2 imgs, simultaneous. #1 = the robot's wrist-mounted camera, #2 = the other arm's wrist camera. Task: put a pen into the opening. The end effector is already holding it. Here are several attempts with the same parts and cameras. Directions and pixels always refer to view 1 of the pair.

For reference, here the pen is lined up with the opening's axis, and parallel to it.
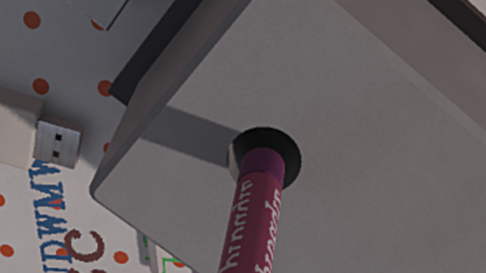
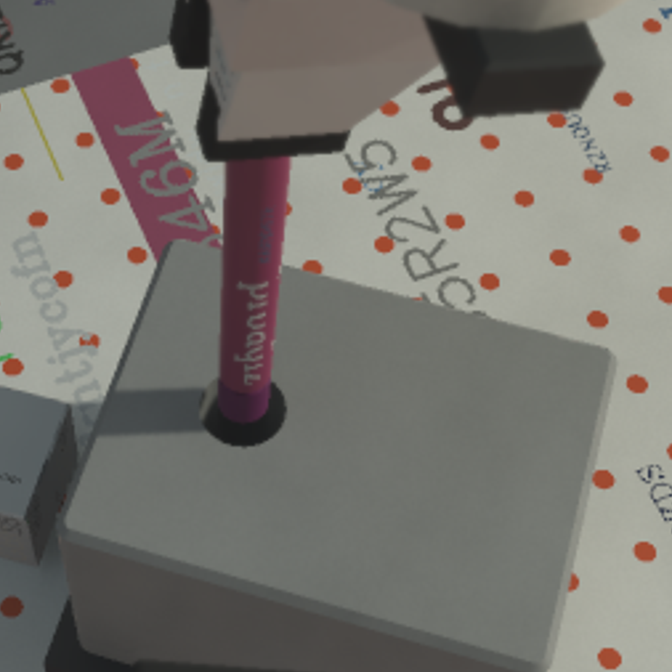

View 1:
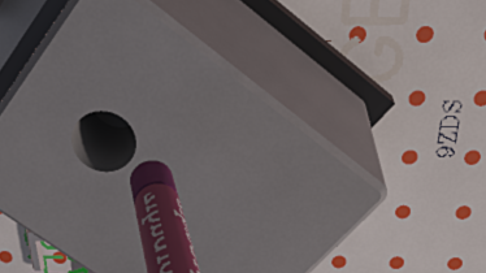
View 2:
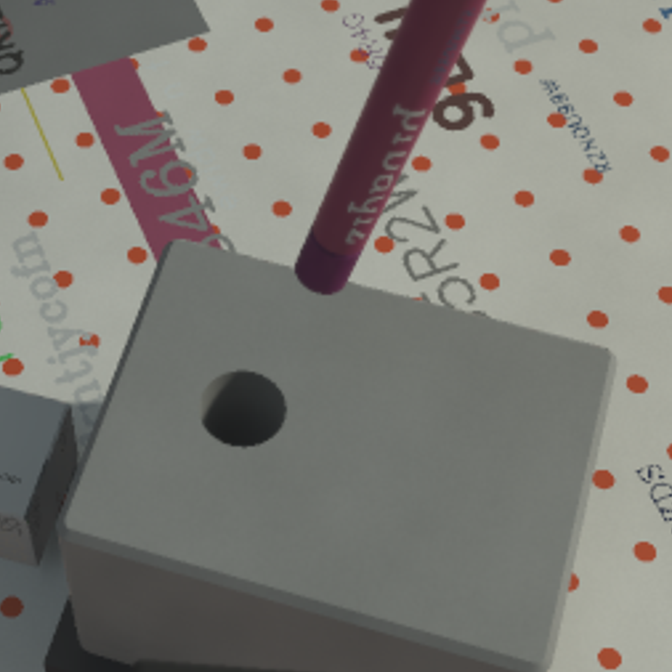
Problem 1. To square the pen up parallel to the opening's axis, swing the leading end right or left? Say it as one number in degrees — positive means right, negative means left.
12

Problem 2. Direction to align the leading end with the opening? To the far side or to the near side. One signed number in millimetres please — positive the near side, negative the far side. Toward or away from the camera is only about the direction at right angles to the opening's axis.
-8.1

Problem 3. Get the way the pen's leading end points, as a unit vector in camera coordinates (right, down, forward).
[-0.13, -0.57, 0.81]

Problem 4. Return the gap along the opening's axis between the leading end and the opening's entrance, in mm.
26.7

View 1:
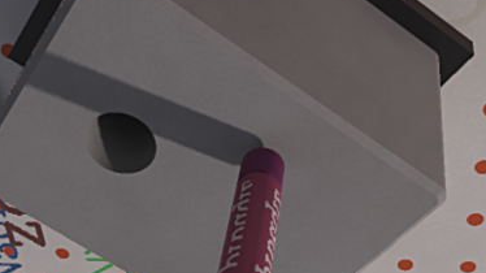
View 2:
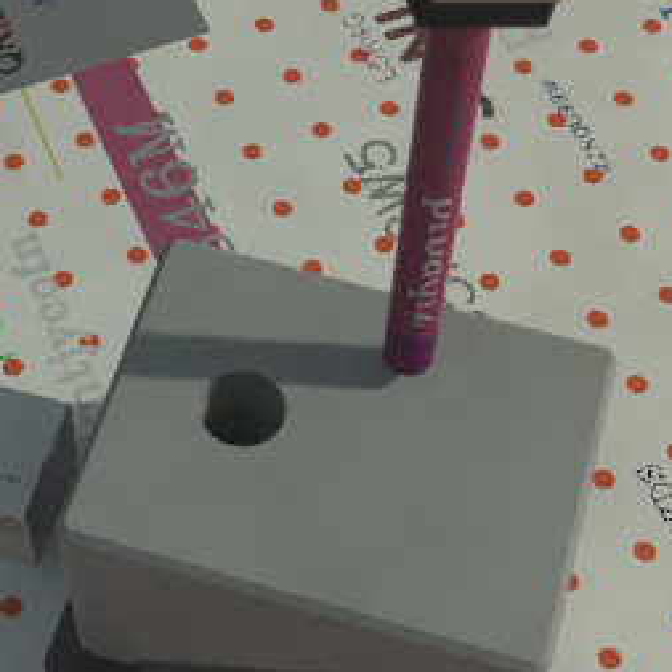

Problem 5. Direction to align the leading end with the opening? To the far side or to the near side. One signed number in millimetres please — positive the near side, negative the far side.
-6.6

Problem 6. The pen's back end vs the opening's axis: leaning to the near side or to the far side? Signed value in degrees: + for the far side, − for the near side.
-8

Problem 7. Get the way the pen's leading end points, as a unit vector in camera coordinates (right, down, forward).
[0.16, -0.60, 0.79]

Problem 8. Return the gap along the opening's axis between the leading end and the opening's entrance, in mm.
2.7

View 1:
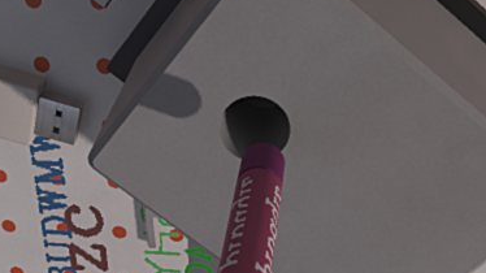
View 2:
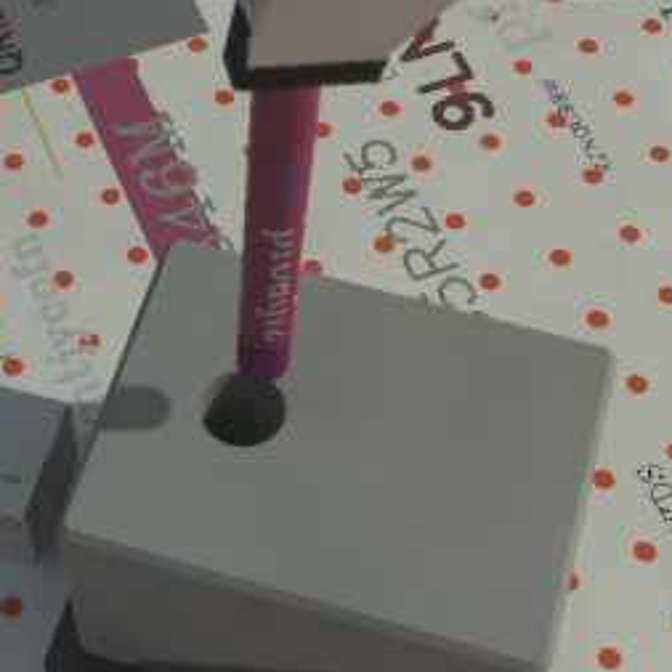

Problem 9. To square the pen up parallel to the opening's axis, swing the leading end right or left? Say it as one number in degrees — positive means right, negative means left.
0

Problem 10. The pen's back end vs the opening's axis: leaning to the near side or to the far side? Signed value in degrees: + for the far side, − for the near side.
0

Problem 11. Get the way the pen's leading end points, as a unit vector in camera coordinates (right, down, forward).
[0.16, -0.61, 0.78]

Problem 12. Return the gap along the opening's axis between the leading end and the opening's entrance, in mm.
13.1
